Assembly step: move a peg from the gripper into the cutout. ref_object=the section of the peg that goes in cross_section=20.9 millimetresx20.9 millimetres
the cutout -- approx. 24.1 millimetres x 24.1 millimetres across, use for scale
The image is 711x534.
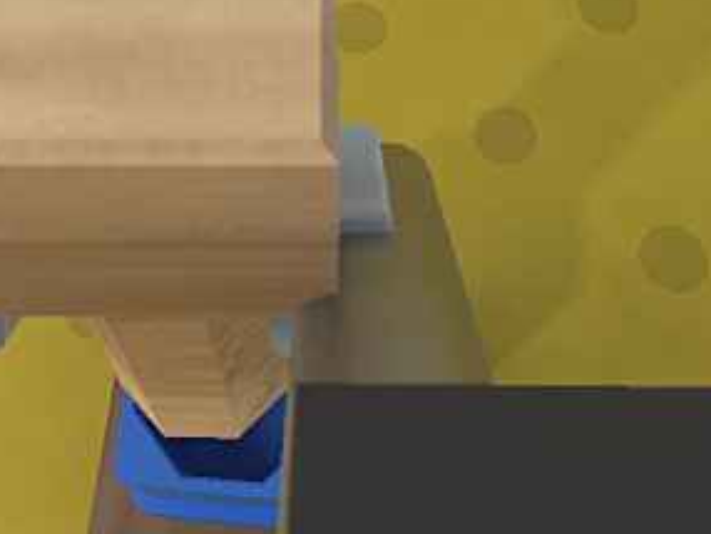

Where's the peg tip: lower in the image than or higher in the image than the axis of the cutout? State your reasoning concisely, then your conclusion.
Leading end at (209,351), cutout at (233,376)
Gap along the axis ≈ 6.1 mm
Pushed straight in, it lands at (214,360)
Its miss has a component of 15.7 px toward the top of the picture
Scale that way ≈ 8.08 px/mm
Offset = 15.7 / 8.08 = 1.9 mm
Final answer: Higher

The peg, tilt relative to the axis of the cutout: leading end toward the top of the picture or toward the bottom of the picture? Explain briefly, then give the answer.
Leading end at (209,351)
50 mm back along its center line: (153,166)
If it were straight, that would be at (142,233)
The difference has a component of 68.8 px toward the top of the picture
At about 11.39 px/mm, that's 68.8 / 11.39 = 6.0 mm
Its upper end leans asin(6.0 / 50) = 7° that way, so its leading end points toward the bottom of the picture
Final answer: Down

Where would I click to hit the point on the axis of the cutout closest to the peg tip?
(229,367)

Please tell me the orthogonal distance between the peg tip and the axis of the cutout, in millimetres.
3.3
